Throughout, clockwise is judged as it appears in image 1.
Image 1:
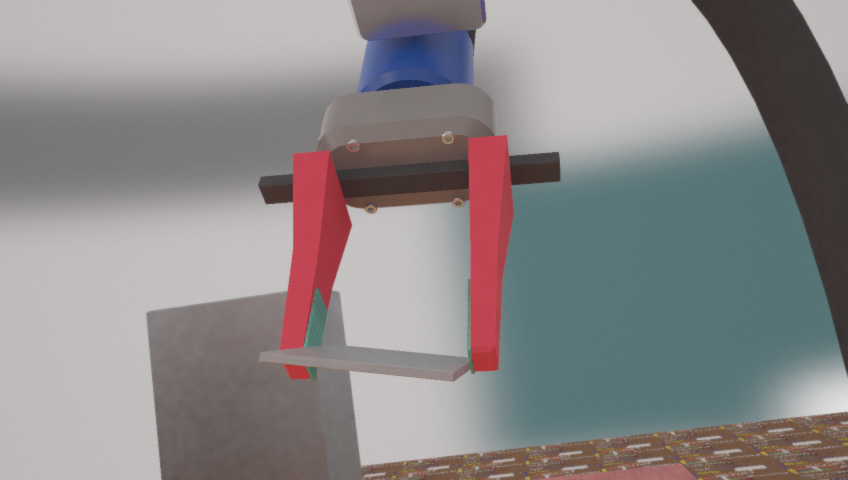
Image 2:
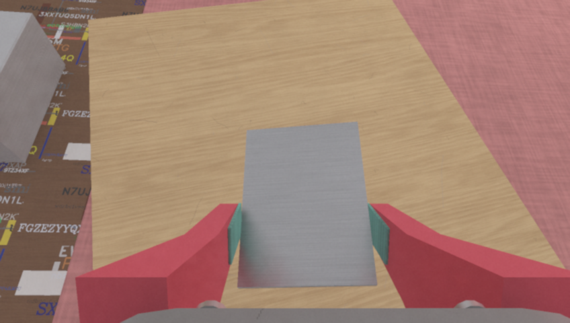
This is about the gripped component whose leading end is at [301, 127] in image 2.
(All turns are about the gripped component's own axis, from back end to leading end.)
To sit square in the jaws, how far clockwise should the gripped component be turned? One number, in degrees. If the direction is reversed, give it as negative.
-8

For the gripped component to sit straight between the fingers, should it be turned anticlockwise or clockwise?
anticlockwise
